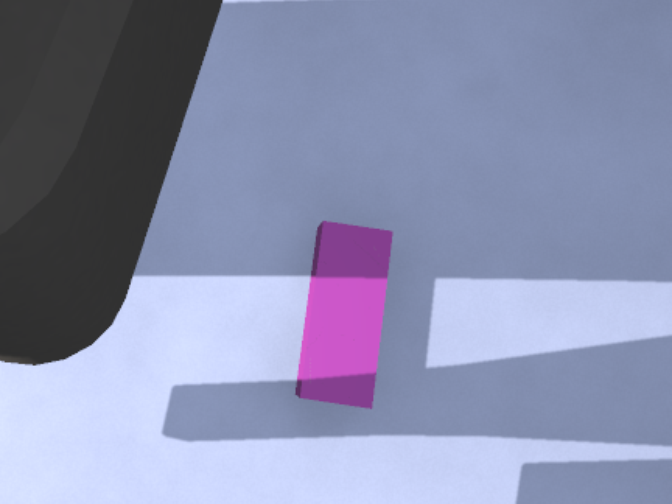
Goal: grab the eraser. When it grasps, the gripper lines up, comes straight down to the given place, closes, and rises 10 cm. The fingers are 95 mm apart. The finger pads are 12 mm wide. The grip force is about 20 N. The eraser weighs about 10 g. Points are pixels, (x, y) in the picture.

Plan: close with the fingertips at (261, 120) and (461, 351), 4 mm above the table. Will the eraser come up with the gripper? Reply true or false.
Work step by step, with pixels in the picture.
Way in: clear.
The fingers overlap it by 7 mm from their tips.
They meet a corner or a slope.
That's too steep for friction to hold.
Answer: false
